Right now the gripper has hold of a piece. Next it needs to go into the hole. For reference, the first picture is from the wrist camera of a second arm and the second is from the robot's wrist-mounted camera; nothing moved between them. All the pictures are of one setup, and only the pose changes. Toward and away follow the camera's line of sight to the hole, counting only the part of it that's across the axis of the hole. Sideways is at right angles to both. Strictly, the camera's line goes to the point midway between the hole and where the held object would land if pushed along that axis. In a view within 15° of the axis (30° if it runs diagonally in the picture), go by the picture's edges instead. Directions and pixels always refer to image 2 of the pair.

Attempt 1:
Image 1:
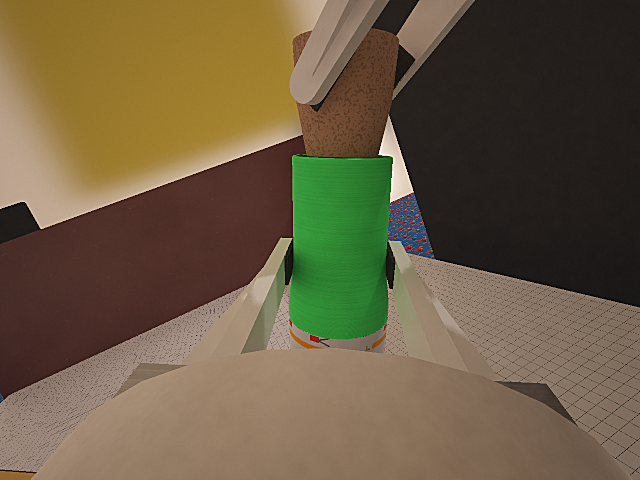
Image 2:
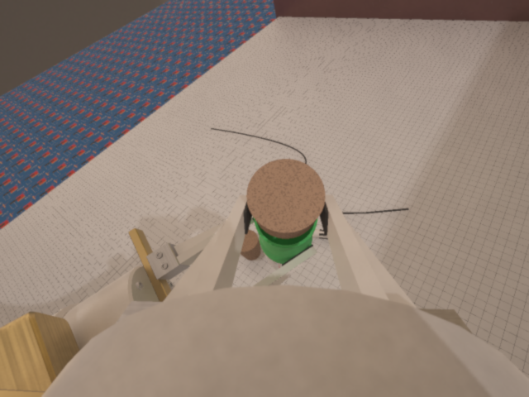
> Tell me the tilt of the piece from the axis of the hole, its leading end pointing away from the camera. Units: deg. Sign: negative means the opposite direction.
0.0

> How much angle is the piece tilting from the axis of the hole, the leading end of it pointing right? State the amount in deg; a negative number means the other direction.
0.0

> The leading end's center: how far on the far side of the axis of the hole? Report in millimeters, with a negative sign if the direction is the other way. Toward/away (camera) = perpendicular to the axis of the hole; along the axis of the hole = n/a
0.0
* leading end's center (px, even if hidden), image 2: [285, 215]

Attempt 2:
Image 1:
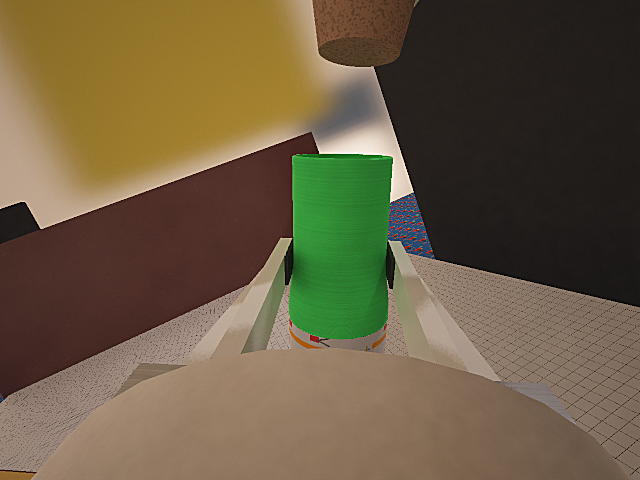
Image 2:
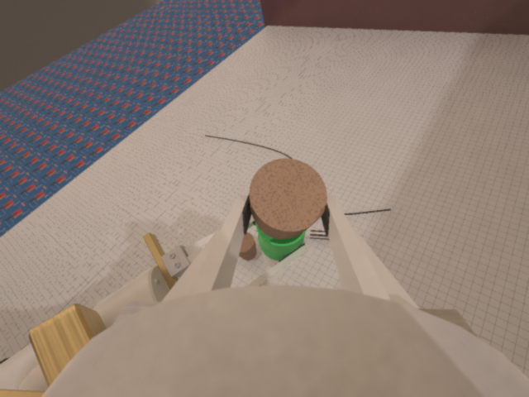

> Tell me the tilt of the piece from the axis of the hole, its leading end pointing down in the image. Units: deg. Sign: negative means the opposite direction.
1.1

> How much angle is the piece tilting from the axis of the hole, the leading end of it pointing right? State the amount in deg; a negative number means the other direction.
-6.7

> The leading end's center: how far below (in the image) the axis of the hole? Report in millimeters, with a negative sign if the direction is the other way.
6.1
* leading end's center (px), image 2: [278, 216]

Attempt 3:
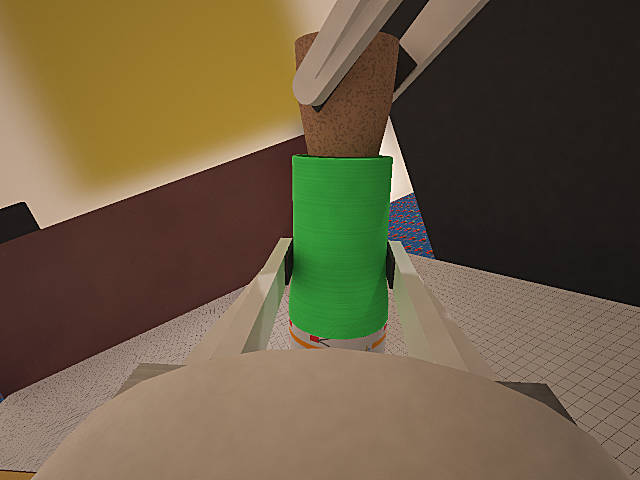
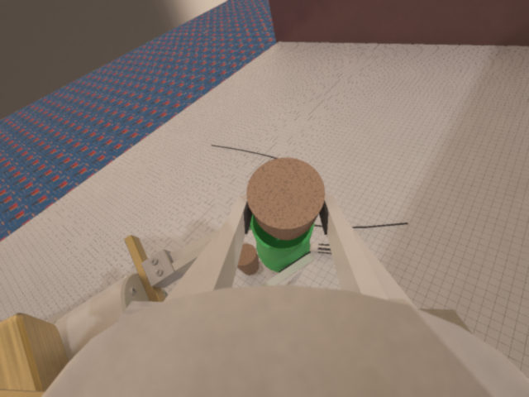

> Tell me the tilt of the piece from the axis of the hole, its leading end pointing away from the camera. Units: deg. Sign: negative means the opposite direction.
0.3

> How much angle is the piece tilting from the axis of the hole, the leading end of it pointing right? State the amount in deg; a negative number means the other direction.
0.4

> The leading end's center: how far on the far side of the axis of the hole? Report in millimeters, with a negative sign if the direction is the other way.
0.9
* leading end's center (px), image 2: [285, 217]

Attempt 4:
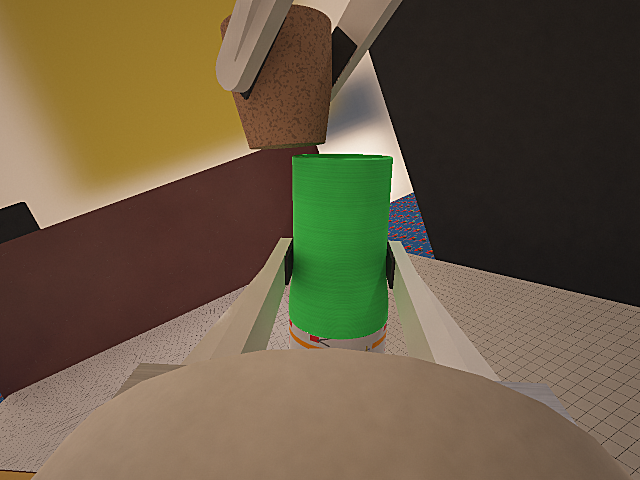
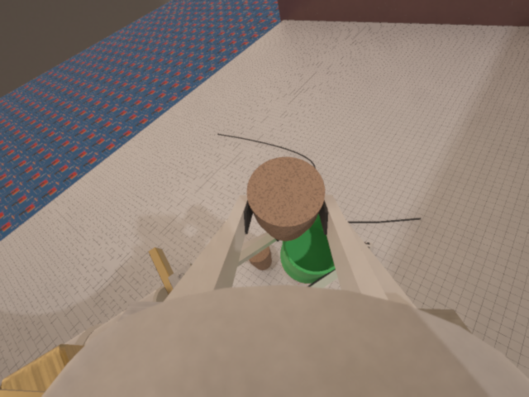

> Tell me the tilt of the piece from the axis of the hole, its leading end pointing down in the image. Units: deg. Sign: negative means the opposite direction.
6.3

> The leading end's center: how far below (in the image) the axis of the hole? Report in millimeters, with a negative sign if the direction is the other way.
-11.2
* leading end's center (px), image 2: [285, 218]

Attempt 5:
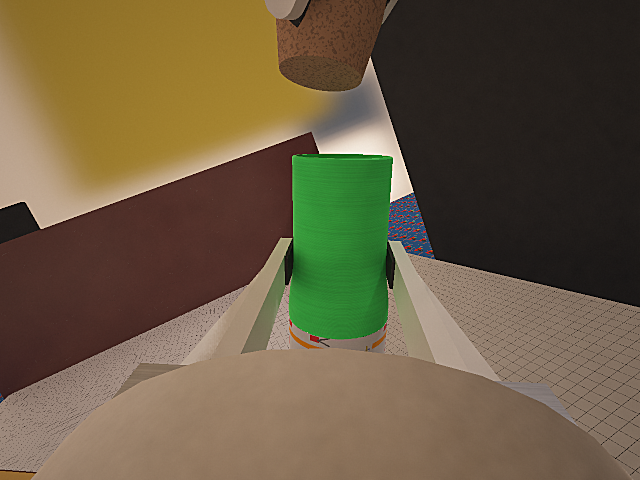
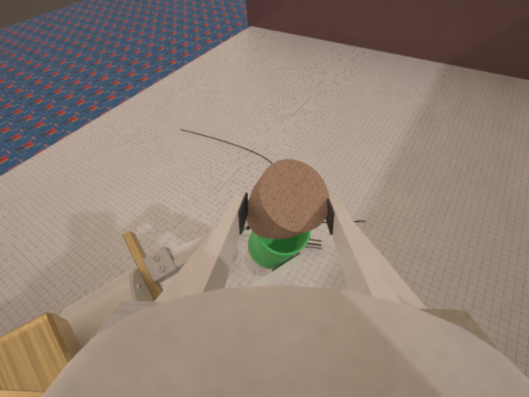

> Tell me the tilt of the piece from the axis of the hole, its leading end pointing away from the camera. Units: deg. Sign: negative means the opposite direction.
-7.6

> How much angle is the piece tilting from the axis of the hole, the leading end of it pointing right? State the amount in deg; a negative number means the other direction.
-11.8
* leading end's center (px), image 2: [267, 215]

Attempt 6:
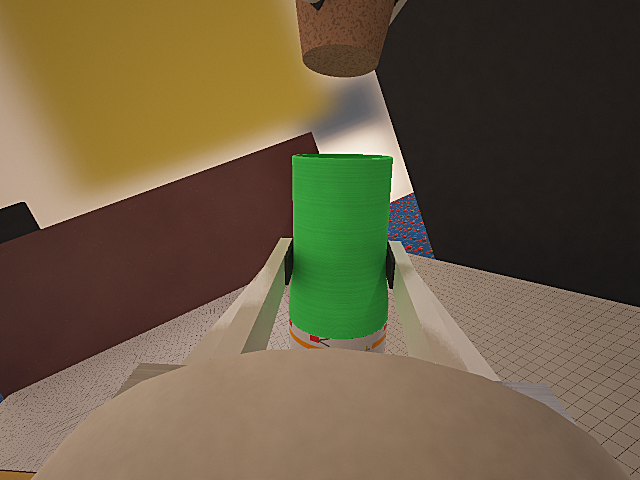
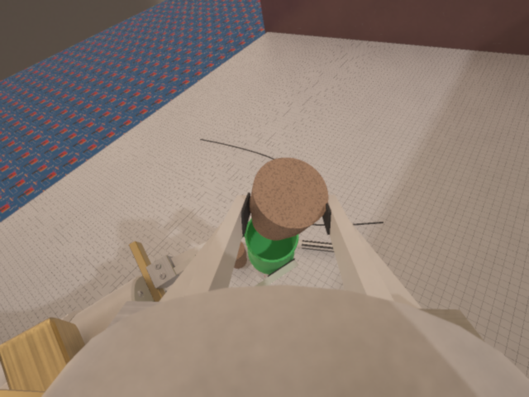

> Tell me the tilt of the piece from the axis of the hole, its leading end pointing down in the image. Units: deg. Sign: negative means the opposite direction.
3.5

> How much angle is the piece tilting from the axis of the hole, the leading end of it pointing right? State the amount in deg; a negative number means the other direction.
-11.2

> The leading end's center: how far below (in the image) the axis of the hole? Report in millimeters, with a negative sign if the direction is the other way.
-2.4
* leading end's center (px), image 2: [274, 217]
